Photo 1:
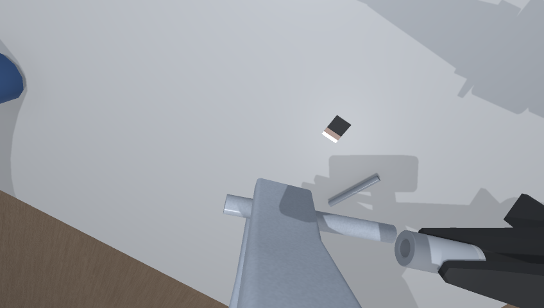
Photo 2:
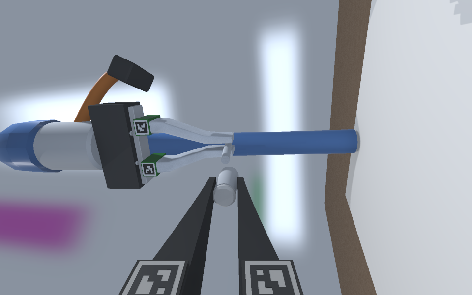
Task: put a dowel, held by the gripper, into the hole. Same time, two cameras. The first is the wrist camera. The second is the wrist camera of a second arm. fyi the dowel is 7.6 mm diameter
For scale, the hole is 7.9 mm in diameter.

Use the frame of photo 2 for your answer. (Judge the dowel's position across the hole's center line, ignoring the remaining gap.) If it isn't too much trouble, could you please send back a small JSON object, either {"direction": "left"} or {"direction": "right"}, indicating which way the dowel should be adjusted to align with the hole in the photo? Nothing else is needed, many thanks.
{"direction": "right"}

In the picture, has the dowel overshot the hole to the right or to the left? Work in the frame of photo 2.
It has overshot to the left.

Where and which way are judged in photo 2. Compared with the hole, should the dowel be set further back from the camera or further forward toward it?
Further back

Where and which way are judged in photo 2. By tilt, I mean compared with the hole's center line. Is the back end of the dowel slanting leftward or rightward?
It slants leftward.

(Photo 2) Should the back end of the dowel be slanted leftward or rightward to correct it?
It should be slanted rightward.
